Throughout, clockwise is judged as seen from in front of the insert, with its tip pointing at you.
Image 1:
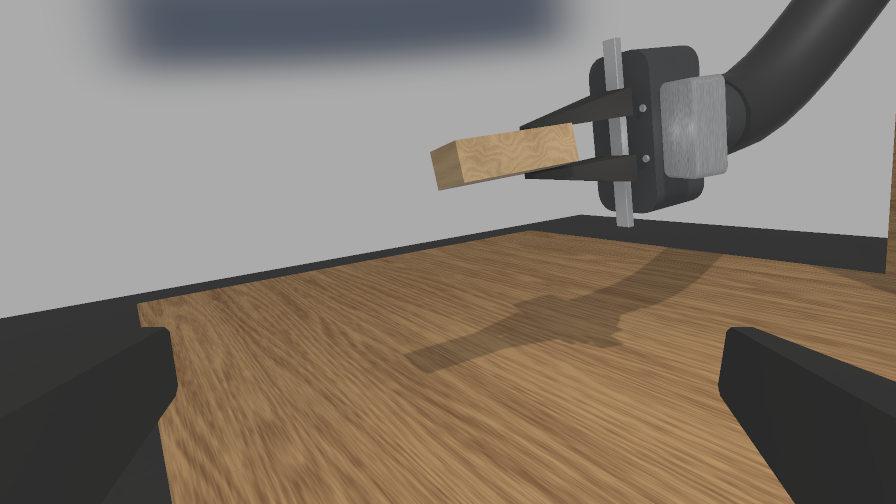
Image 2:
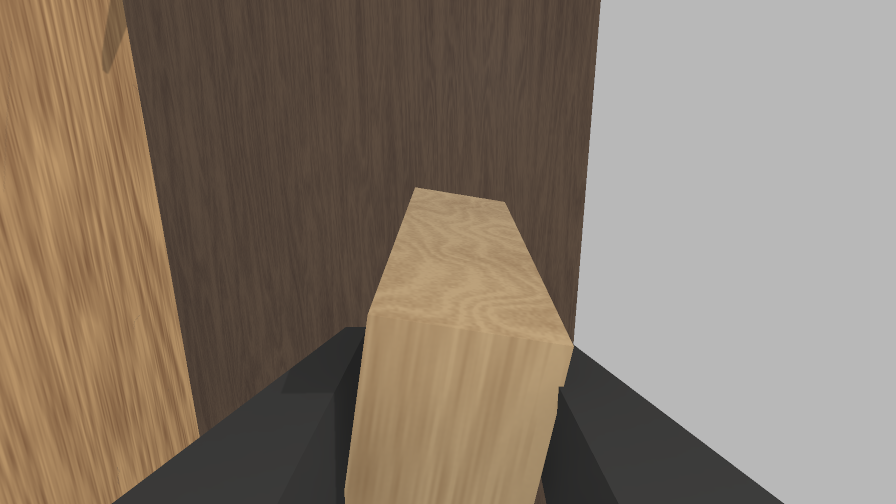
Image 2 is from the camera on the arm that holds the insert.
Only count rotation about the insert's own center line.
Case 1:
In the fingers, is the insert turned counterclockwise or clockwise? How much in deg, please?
counterclockwise, 9°
